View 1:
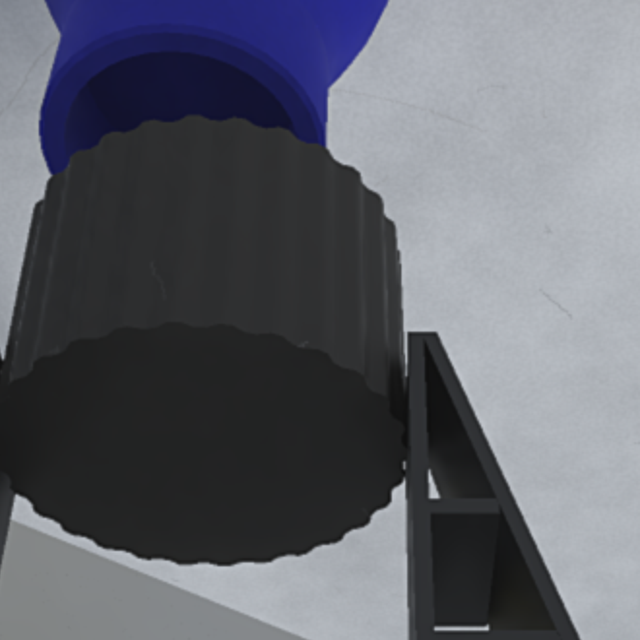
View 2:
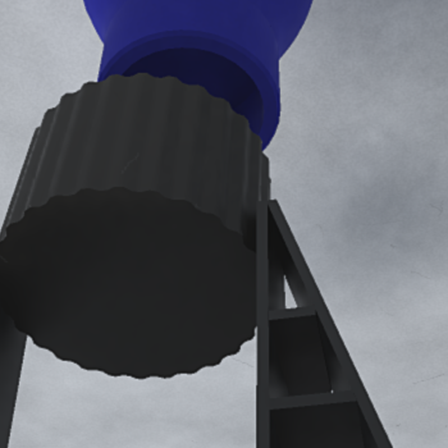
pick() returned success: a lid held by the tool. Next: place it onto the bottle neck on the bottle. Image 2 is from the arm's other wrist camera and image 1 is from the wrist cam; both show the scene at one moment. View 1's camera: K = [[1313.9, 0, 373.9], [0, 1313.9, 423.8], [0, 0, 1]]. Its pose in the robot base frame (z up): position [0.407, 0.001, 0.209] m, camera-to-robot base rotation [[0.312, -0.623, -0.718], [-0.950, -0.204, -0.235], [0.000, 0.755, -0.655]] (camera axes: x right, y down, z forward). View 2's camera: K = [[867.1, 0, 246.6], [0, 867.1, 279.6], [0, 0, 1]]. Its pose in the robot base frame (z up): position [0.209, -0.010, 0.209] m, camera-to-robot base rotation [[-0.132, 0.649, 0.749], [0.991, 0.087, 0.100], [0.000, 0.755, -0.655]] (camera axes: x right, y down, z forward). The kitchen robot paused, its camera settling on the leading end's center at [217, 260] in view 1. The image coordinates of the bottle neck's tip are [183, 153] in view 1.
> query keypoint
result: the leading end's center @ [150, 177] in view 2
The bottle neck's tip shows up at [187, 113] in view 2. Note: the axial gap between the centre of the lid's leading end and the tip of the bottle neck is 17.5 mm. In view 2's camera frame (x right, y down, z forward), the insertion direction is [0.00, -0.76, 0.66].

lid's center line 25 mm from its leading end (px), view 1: [203, 443]
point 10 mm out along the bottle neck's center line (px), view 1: [174, 207]
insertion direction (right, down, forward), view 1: [0.00, -0.76, 0.66]
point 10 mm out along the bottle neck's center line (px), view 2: [185, 149]
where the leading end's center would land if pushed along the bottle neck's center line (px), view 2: [157, 112]
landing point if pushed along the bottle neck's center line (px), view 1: [228, 161]
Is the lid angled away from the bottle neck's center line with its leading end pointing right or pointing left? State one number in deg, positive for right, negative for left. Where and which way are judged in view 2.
2.2
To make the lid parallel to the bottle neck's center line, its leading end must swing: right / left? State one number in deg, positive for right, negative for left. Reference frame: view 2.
-2.2
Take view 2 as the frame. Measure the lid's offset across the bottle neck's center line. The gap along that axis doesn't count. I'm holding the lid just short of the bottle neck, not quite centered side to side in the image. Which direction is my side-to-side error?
Leftward.
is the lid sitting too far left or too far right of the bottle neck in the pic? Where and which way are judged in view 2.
too far left
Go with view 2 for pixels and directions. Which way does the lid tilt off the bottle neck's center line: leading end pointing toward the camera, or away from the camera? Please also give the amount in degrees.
away, 3.2°
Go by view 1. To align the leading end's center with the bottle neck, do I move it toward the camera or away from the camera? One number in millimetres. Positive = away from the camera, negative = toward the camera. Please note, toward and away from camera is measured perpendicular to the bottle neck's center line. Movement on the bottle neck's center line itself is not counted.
0
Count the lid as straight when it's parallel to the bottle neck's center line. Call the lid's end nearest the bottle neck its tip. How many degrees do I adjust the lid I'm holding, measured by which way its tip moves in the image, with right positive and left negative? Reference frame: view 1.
1.8°
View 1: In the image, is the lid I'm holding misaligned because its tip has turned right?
No
